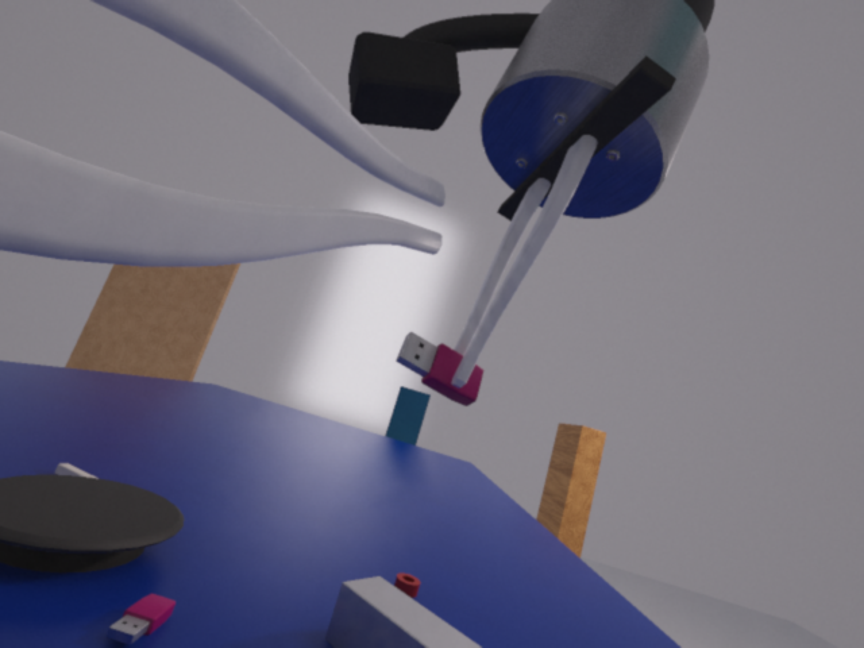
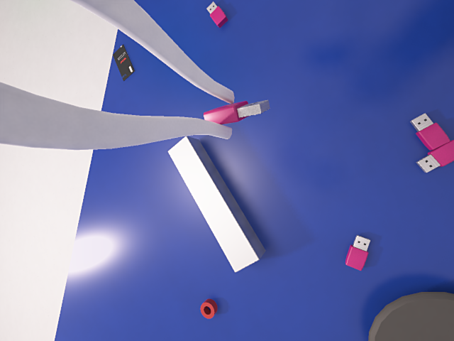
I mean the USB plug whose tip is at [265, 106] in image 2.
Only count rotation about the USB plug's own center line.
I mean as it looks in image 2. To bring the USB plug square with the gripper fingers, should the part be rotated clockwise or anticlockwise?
clockwise
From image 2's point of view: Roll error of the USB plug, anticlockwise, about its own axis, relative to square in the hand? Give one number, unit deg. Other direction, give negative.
25
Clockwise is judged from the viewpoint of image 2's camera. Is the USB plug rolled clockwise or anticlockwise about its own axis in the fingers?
anticlockwise
